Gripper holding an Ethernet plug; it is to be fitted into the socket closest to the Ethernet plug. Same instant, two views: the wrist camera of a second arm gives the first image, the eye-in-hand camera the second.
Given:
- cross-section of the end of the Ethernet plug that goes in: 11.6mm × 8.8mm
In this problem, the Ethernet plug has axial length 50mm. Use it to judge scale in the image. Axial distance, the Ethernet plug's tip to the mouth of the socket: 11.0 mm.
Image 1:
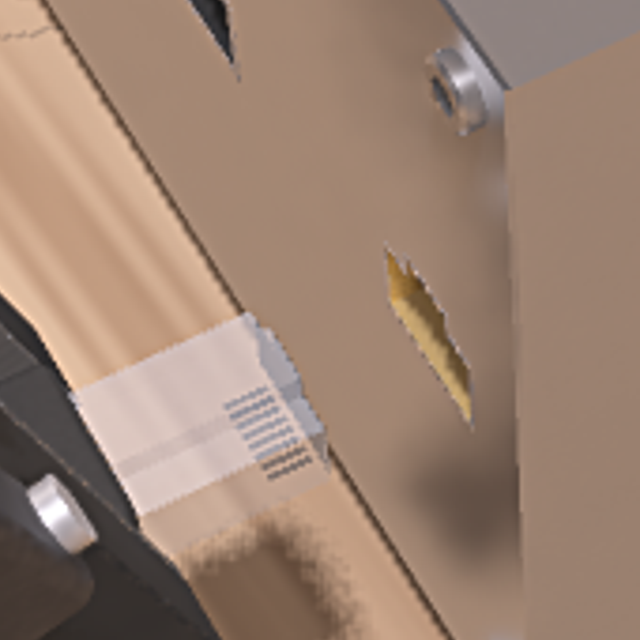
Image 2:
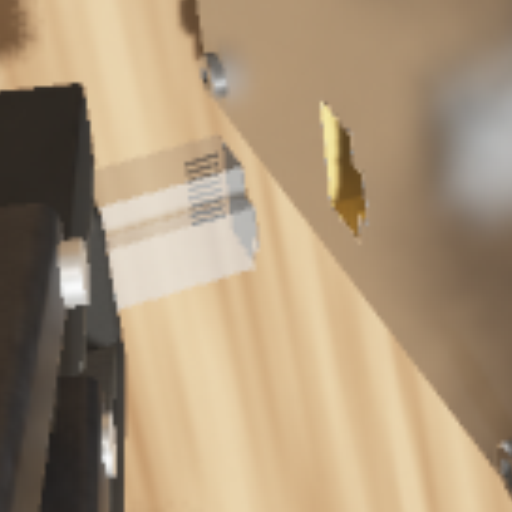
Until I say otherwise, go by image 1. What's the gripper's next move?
It's lined up and straight, so slide it straight in.
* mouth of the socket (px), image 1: [428, 334]
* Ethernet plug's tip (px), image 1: [291, 394]
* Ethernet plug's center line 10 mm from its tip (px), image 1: [165, 453]
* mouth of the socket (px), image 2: [340, 170]
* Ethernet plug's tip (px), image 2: [237, 200]
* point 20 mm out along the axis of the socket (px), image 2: [150, 226]
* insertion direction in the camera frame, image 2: [0.94, -0.23, 0.26]
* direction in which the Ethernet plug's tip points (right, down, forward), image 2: [0.94, -0.22, 0.26]
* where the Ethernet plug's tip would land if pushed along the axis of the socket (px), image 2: [341, 169]
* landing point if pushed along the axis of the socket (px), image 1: [427, 331]
